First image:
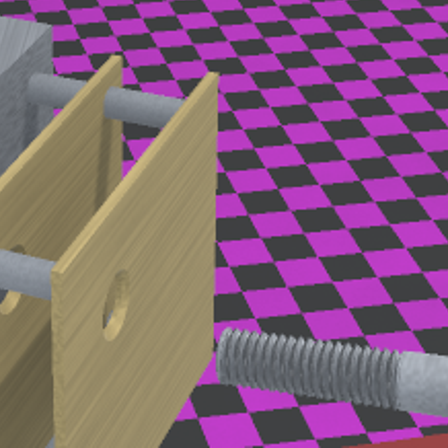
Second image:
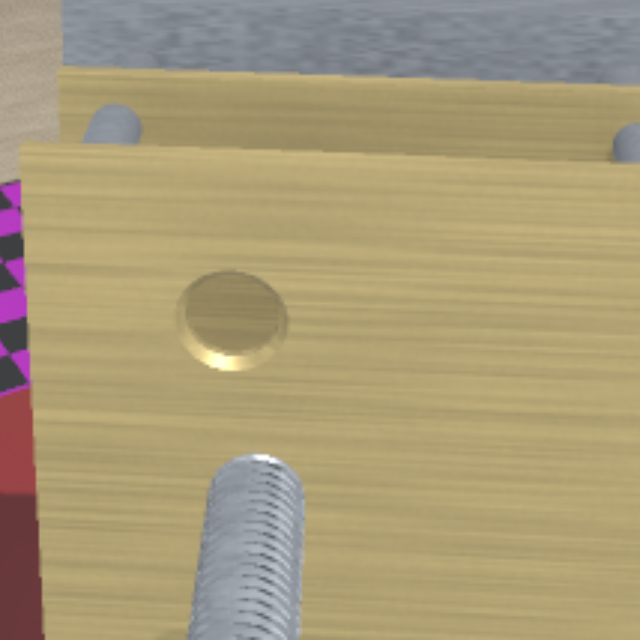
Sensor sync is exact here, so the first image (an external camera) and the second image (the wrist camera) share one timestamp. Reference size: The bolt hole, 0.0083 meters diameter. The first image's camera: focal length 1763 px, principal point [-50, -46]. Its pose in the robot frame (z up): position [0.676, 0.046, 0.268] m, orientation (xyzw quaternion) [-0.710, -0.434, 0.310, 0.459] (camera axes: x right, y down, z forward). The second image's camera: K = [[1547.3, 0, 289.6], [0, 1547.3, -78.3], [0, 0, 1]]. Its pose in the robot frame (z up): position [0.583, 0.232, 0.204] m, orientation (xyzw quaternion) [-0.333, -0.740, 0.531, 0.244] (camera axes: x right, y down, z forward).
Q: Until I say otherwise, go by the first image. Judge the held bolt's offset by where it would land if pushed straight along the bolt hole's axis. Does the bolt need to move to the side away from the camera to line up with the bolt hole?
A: No
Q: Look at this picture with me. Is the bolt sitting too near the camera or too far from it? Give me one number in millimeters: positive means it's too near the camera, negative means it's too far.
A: -6.7 mm
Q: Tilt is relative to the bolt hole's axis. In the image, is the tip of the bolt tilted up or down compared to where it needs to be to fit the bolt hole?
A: down
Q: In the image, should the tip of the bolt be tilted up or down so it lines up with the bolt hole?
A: up
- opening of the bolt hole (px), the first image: [116, 304]
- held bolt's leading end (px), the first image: [223, 355]
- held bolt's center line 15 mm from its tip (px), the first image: [331, 370]
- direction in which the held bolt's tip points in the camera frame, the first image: [-0.90, -0.03, 0.44]
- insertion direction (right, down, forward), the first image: [-0.89, -0.14, 0.43]
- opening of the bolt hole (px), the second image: [231, 321]
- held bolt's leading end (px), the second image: [256, 495]
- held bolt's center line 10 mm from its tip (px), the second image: [249, 573]
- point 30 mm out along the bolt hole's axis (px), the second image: [188, 563]
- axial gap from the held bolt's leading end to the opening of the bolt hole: 14.5 mm
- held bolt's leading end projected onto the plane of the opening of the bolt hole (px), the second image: [270, 386]
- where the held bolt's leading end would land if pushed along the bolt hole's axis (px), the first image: [125, 331]
